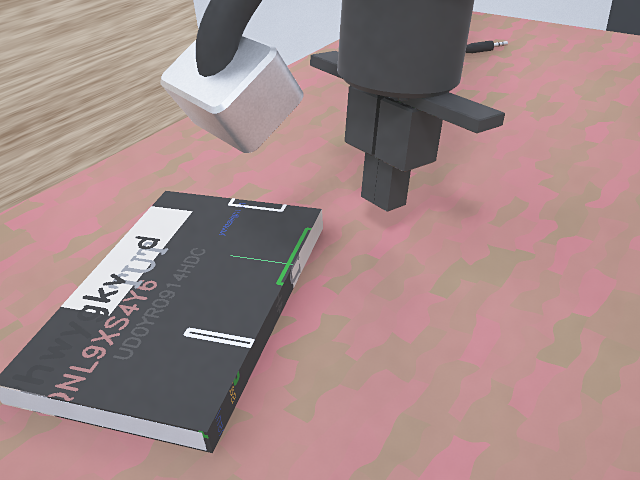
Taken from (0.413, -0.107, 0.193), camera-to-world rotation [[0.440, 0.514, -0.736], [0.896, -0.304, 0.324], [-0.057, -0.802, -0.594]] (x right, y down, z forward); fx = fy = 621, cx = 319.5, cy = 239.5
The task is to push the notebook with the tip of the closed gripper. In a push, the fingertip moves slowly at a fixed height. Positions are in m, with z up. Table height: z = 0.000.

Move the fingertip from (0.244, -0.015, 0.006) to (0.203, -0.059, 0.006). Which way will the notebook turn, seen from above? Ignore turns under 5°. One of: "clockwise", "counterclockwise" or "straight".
straight
